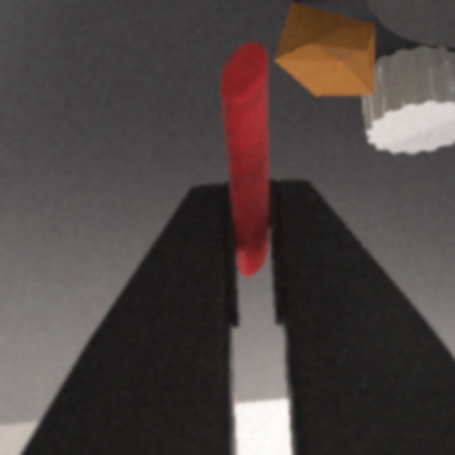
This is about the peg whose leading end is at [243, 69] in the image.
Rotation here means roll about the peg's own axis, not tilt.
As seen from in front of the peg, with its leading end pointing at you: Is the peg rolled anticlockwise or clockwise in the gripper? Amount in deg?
21.4° clockwise
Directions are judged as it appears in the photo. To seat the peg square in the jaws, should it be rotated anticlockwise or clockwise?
anticlockwise
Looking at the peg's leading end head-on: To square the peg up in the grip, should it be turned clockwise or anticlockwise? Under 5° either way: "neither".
anticlockwise
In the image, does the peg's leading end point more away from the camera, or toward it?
toward
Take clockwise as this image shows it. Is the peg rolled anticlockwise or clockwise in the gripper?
clockwise
